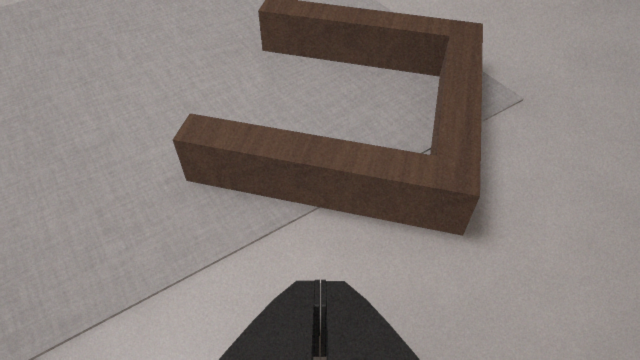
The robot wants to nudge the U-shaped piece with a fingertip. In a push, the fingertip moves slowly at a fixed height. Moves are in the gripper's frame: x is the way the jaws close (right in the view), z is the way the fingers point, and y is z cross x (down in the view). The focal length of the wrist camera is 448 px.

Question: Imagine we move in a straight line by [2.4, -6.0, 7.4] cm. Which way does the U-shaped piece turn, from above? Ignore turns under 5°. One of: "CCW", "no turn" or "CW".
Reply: no turn
